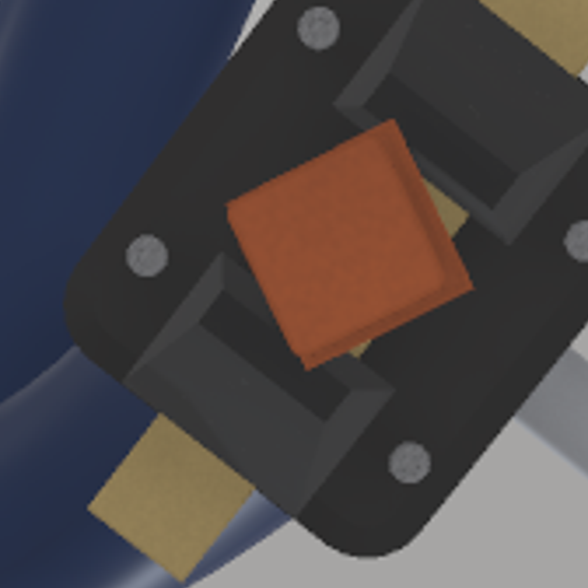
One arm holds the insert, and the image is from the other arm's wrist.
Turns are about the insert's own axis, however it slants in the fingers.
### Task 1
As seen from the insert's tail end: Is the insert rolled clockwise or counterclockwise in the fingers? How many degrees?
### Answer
counterclockwise, 26 deg

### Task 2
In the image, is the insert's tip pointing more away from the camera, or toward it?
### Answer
toward
